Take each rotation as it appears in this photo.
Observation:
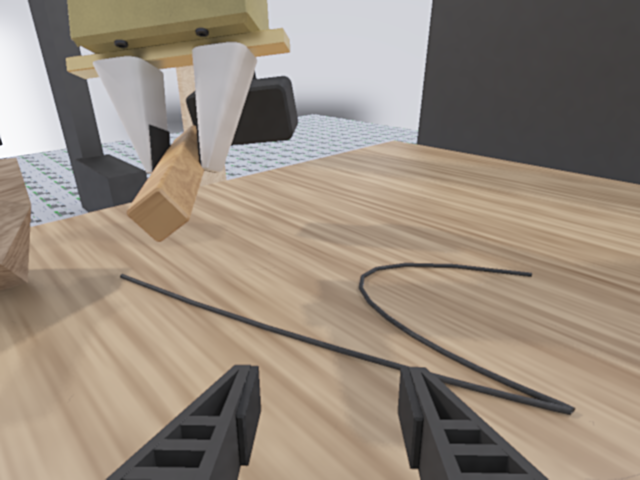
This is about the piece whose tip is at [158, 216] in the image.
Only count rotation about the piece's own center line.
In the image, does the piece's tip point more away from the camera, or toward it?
Toward

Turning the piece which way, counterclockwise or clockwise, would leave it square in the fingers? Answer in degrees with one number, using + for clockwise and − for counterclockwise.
28

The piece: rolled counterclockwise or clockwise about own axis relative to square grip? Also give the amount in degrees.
Counterclockwise, 28°
